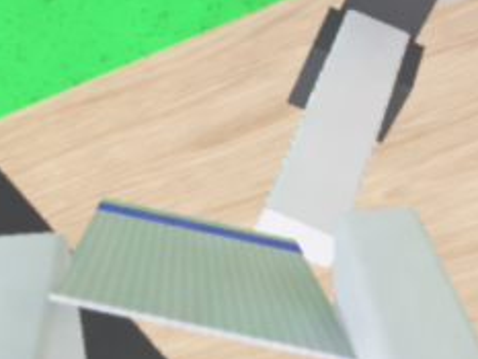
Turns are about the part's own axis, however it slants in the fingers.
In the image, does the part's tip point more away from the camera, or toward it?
Away
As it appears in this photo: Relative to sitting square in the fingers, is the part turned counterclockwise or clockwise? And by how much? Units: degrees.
17° clockwise
